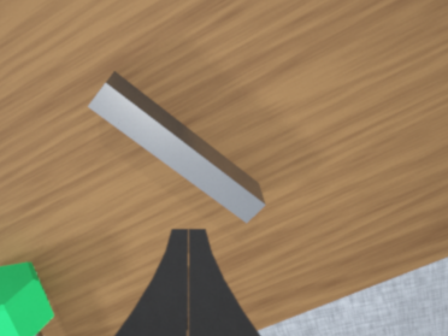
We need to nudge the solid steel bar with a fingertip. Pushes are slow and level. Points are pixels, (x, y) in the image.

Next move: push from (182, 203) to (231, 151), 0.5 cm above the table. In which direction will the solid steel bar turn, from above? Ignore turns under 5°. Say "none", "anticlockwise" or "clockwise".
anticlockwise
